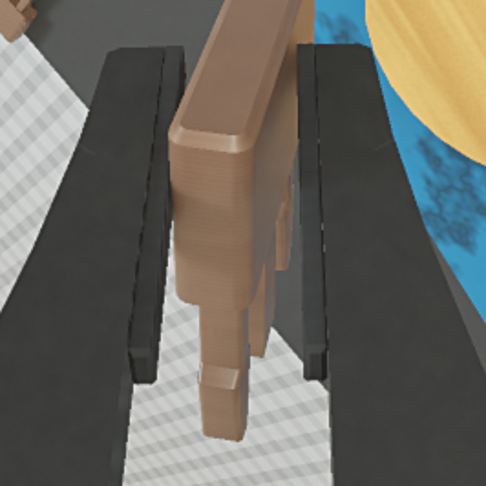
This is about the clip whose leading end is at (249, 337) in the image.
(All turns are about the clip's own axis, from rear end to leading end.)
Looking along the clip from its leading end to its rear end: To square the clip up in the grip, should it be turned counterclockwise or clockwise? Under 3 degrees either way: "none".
clockwise
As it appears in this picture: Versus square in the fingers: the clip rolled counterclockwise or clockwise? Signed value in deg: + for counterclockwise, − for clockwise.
-11
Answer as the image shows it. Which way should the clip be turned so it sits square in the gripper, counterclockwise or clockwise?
counterclockwise
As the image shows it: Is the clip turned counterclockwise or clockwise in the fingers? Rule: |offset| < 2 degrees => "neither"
clockwise
